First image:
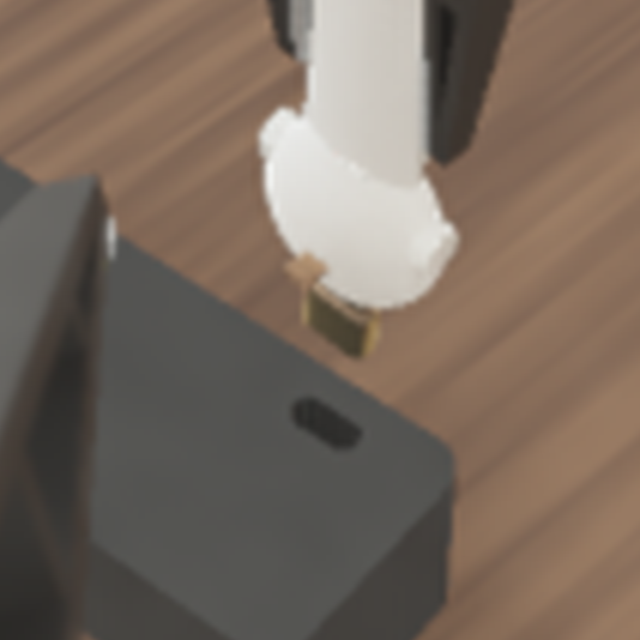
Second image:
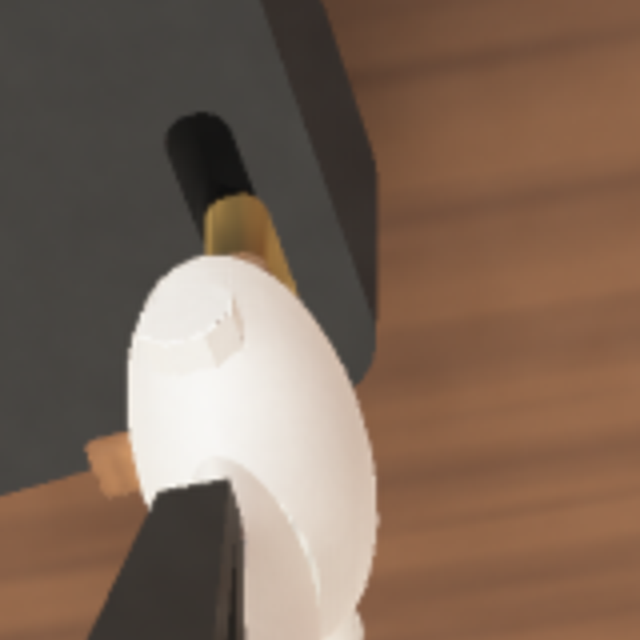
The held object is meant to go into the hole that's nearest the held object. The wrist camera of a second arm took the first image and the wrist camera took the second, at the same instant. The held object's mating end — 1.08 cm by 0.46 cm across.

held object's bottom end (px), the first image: (339, 332)
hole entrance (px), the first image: (324, 423)
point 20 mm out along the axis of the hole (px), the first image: (321, 332)
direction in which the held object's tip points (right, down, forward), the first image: [-0.08, 0.39, 0.92]
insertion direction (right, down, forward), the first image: [0.01, 0.45, 0.89]
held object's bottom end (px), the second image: (253, 258)
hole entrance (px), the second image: (215, 184)
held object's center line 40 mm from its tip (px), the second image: (256, 603)
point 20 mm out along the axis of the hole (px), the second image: (199, 297)
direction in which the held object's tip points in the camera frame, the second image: [-0.07, -0.70, 0.71]
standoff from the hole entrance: 16.2 mm
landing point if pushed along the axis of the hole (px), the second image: (262, 169)
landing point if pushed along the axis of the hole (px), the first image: (341, 406)
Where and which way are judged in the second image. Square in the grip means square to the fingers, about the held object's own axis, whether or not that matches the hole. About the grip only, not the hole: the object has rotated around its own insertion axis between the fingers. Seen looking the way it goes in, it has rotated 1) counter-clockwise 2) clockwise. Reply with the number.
1
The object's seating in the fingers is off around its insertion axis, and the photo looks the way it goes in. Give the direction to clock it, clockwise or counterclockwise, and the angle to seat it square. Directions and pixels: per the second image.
clockwise, 4°
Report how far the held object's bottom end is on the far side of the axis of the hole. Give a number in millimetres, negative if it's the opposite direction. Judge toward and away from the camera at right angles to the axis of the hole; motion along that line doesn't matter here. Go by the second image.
-1.8
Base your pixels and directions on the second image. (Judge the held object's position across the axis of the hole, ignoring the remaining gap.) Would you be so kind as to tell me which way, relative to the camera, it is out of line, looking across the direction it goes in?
Toward the camera
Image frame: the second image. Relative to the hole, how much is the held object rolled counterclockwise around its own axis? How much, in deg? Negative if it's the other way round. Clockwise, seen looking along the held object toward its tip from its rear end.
-2
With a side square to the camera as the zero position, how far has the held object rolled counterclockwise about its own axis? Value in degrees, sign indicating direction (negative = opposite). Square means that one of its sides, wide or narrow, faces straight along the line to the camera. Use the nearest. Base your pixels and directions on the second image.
18
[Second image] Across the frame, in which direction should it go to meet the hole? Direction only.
left
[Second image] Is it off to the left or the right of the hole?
right
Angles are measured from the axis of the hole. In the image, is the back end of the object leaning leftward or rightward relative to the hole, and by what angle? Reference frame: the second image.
Rightward, 3°
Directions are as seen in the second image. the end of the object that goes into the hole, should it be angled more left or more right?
right
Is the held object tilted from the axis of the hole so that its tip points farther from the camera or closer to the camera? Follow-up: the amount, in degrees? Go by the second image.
closer, 5°
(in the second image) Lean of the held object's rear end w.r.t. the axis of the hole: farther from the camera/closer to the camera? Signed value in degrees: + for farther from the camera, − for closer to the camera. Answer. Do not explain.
5
